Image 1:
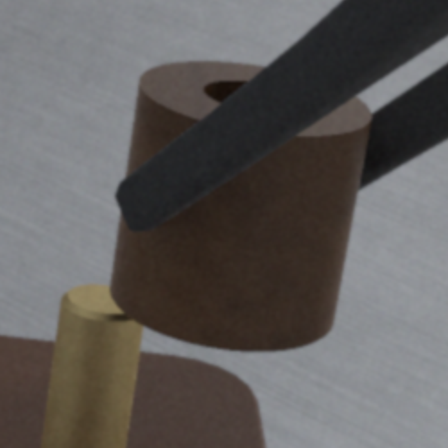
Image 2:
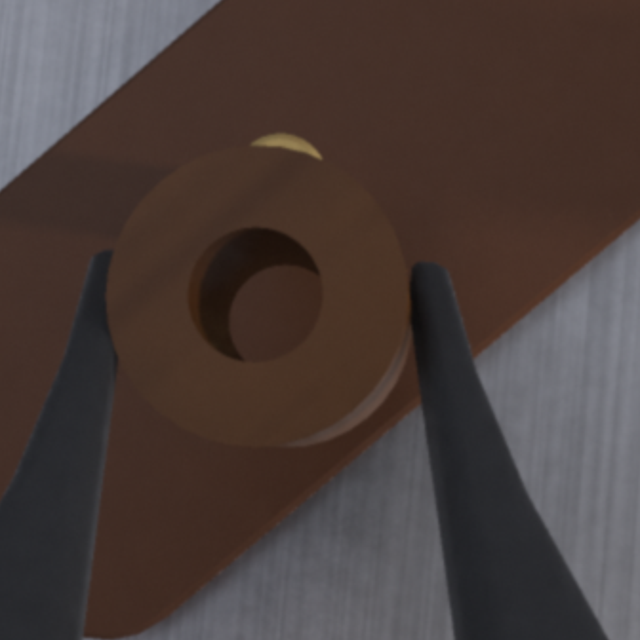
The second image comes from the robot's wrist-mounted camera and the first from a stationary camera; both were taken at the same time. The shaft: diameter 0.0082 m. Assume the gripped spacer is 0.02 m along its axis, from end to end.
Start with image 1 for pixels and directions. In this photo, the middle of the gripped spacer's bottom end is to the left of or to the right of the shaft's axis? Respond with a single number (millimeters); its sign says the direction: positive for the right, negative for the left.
10.8
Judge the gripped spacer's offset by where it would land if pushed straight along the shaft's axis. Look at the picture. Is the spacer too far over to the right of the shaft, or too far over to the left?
right
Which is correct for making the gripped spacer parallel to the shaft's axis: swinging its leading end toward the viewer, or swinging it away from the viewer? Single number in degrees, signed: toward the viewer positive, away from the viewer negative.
0.0
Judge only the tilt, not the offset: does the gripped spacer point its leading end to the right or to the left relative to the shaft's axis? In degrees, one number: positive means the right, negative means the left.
0.0
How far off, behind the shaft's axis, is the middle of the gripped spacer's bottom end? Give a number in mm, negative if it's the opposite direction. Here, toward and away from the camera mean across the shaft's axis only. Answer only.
-6.4
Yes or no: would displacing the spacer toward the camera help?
No
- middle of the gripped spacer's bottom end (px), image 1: (221, 306)
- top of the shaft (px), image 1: (104, 298)
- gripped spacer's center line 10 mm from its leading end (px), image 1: (237, 204)
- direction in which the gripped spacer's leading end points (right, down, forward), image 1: [-0.13, 0.93, 0.36]
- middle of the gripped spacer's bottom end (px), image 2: (285, 321)
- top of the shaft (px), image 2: (278, 179)
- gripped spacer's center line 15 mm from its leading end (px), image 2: (263, 302)
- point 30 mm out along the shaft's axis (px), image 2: (228, 91)
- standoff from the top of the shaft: 3.6 mm
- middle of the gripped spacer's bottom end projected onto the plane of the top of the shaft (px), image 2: (289, 325)
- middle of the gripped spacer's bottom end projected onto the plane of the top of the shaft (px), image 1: (215, 342)
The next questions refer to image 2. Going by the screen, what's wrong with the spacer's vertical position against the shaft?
It's low
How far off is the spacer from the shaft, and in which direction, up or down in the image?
12.6 mm down
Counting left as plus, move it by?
0.9 mm
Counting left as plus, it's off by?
-0.9 mm
